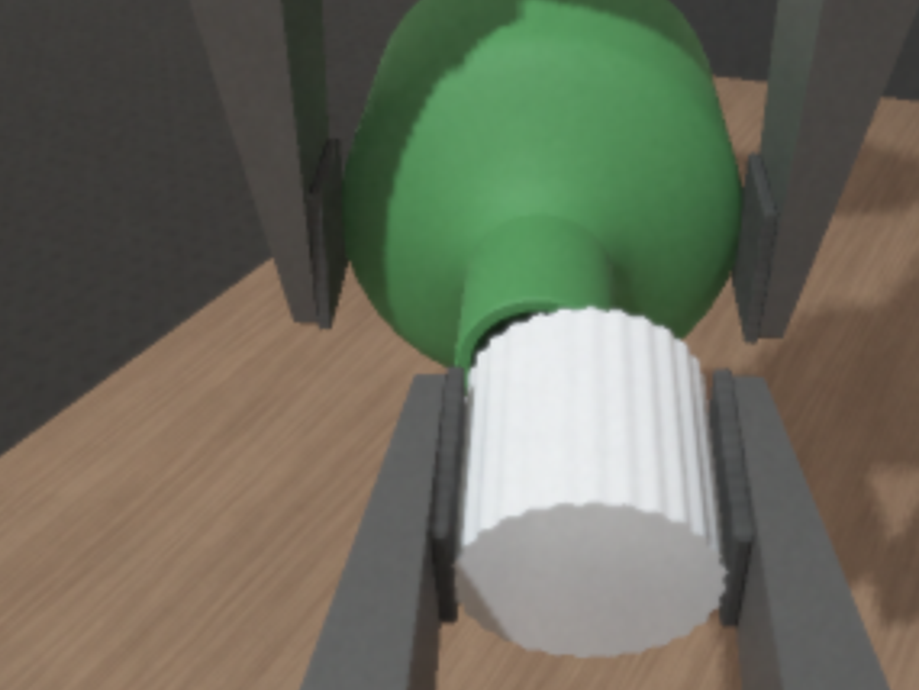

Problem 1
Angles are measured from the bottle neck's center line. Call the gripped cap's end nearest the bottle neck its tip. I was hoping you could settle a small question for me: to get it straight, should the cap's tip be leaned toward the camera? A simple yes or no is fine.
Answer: No
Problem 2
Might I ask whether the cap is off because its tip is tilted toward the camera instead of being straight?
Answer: Yes
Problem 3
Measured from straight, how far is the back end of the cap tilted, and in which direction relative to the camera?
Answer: 11.2°, away from the camera
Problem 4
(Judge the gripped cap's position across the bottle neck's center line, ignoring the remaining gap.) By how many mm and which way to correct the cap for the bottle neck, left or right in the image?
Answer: 5.3 mm left
